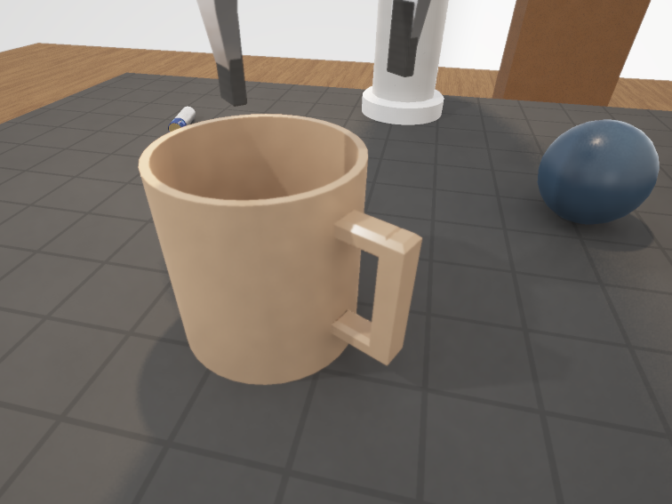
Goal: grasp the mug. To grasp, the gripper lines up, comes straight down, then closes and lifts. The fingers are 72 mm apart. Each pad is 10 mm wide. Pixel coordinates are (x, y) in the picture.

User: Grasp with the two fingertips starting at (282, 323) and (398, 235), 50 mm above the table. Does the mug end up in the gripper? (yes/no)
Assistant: yes
